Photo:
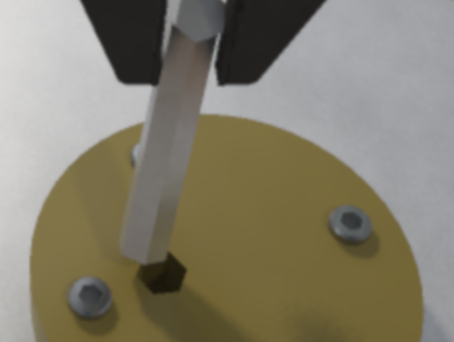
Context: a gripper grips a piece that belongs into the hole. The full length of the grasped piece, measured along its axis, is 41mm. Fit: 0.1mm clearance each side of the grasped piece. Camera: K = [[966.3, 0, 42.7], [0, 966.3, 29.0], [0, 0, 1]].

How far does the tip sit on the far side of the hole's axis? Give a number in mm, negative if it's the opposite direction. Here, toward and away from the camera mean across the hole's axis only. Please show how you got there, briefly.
Tip at [141, 253], hole at [161, 272]
Gap along the axis ≈ 3.2 mm
Pushed straight in, it lands at [139, 265]
Its miss has a component of 3.5 px farther from the camera
Scale that way ≈ 5.99 px/mm
Offset = 3.5 / 5.99 = 0.6 mm
Final answer: 0.6
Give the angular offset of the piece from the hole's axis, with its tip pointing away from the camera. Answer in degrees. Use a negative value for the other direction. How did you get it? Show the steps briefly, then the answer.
Tip at [141, 253]
30 mm back along its center line: [184, 59]
If it were straight, that would be at [158, 122]
The difference has a component of 86.1 px farther from the camera
At about 5.8 px/mm, that's 86.1 / 5.8 = 14.8 mm
Its upper end leans asin(14.8 / 30) = 30° that way, so its tip points closer to the camera
Final answer: -30
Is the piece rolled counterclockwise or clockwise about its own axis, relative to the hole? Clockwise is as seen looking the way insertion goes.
Counterclockwise
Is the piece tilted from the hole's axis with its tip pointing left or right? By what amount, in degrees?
Left, 4°
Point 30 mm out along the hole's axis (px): [182, 146]
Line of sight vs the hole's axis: 31°
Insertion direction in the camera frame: [0.00, 0.70, 0.71]
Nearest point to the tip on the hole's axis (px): [163, 261]
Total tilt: 30°
